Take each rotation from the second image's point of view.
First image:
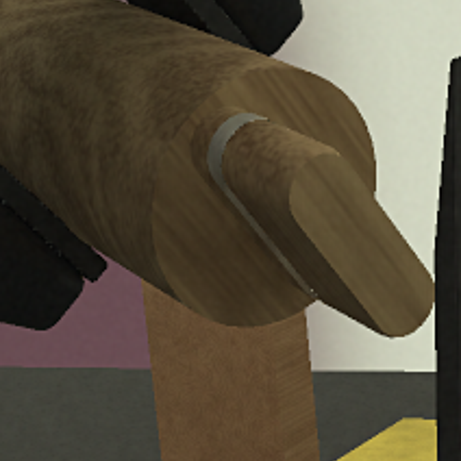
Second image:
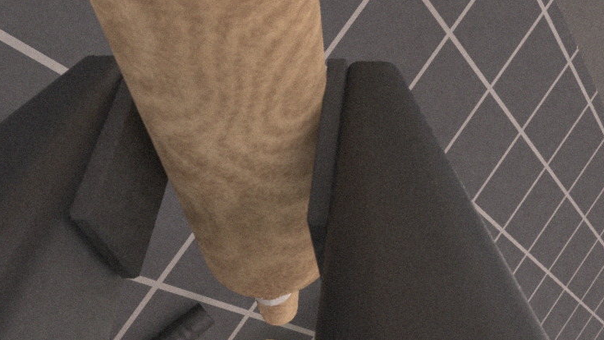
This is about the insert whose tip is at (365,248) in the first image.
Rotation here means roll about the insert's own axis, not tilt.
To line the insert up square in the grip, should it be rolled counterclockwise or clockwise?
Clockwise
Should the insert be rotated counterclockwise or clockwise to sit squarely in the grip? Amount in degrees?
Clockwise, 4°
